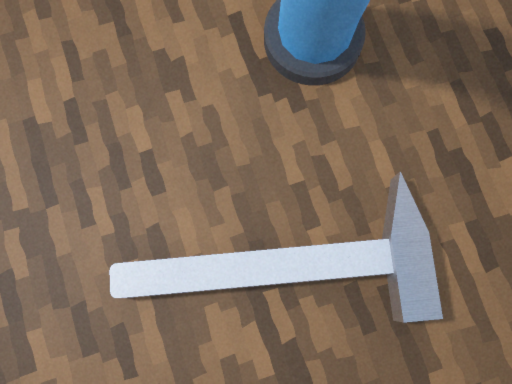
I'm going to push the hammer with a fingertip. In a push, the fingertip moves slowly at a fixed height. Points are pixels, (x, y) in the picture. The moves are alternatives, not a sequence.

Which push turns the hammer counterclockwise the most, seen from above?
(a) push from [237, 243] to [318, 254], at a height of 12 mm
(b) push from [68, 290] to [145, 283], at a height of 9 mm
(a)

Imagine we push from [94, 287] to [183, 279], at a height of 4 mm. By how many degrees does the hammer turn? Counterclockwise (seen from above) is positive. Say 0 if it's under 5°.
0

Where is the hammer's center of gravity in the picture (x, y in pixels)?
[390, 260]

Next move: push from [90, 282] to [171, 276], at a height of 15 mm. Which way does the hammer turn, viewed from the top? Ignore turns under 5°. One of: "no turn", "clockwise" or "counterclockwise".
no turn

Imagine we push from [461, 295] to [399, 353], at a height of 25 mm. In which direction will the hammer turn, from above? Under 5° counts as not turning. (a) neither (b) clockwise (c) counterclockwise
b

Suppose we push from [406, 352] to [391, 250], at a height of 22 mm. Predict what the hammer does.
It slides along with almost no turn.

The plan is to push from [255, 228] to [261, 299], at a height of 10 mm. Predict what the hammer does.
It slides, and turns counterclockwise by about 20° (seen from above).

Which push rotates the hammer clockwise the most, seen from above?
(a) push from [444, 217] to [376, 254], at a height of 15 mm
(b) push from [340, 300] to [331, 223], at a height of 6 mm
(b)

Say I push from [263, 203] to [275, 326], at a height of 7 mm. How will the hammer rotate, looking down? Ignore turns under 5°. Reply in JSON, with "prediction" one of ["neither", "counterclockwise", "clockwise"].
{"prediction": "counterclockwise"}
